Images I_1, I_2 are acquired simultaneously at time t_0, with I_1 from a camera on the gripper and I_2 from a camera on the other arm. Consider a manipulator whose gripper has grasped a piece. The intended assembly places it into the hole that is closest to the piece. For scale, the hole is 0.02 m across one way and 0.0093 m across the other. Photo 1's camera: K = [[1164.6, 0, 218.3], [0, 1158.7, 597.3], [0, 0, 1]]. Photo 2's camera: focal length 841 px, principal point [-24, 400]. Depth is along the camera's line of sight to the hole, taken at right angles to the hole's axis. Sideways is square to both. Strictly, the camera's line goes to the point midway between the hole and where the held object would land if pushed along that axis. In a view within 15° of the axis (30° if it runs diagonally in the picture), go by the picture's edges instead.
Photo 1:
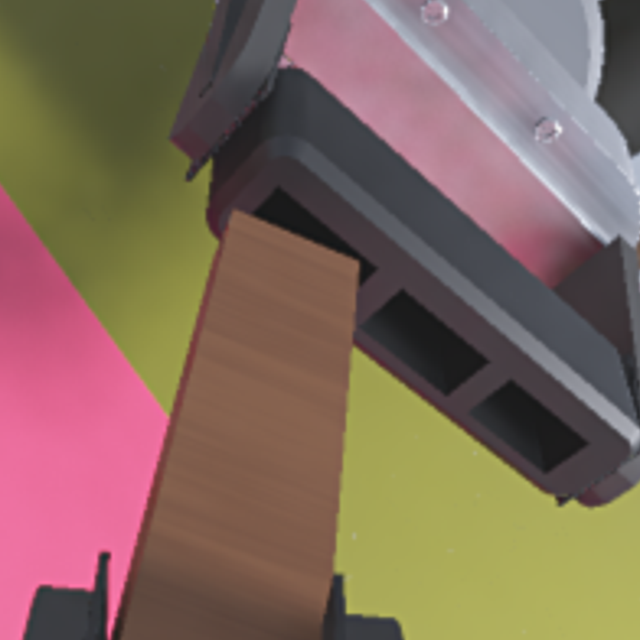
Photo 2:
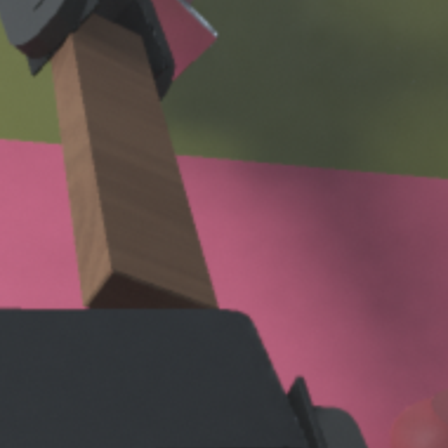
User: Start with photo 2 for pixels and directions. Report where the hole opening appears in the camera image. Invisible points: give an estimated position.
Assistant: [130, 358]
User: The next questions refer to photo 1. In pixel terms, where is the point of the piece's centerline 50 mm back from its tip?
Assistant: [246, 479]
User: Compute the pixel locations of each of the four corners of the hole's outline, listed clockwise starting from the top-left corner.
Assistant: [278, 185], [379, 269], [335, 309], [235, 230]
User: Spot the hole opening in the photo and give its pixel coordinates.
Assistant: [308, 250]
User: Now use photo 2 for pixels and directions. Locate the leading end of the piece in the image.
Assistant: [151, 309]
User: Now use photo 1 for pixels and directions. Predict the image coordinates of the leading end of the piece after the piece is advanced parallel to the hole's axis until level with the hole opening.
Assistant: [286, 224]
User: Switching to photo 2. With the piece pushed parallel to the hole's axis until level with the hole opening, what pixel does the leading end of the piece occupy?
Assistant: [166, 354]
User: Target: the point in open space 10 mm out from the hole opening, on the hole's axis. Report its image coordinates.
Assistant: [115, 310]
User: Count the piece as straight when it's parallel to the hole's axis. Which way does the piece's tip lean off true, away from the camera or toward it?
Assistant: Toward
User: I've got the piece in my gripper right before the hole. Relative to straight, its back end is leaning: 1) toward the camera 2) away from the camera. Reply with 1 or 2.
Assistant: 2
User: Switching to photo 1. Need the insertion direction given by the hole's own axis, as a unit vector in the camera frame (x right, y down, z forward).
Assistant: [0.06, -0.73, 0.68]
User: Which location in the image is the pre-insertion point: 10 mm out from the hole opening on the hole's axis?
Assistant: [307, 287]
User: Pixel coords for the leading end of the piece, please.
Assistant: [285, 259]
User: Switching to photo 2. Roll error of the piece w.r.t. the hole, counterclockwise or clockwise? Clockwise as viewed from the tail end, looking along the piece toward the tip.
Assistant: Counterclockwise
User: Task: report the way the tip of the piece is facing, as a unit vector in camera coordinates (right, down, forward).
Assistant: [0.01, 0.75, -0.66]
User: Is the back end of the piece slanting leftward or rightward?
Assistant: It slants rightward.
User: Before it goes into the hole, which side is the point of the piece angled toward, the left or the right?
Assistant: It's angled toward the left.
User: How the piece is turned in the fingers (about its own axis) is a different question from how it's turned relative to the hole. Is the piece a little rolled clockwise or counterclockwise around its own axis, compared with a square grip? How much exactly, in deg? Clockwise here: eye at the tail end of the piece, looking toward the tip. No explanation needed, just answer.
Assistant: Clockwise, 16°
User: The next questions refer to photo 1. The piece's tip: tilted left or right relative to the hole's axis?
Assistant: Right
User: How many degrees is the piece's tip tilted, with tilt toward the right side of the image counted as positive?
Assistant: 4°
